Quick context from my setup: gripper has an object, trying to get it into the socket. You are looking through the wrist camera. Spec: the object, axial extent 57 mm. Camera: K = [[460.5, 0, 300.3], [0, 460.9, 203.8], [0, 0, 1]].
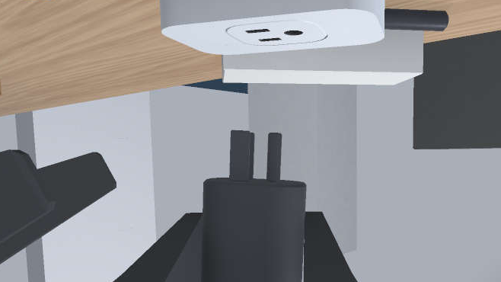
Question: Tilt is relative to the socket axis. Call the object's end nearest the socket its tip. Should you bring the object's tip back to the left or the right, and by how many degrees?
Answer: The left, 3°

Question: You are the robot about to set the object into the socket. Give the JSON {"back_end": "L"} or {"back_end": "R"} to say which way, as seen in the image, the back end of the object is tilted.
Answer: {"back_end": "L"}

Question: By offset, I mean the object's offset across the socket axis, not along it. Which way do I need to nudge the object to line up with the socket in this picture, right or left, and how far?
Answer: Right, 7 mm

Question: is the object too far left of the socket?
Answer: yes

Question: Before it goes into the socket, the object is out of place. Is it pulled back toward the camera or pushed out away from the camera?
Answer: Pulled back

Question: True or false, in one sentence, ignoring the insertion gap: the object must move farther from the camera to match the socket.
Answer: True, it must move farther from the camera.

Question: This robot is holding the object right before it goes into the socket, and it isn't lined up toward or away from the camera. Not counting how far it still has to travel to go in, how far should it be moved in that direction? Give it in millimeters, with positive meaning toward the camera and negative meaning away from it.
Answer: -8 mm
